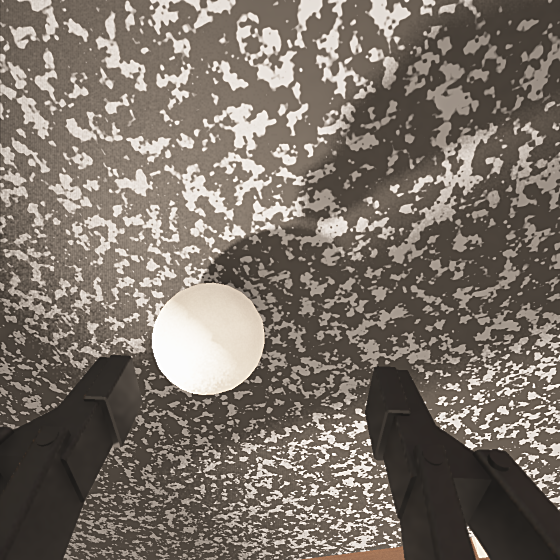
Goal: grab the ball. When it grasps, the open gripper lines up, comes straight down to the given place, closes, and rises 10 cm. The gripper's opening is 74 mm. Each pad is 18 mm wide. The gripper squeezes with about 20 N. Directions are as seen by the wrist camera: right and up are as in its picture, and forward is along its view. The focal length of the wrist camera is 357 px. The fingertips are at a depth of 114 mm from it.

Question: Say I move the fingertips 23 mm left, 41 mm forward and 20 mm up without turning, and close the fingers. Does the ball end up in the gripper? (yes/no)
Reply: yes
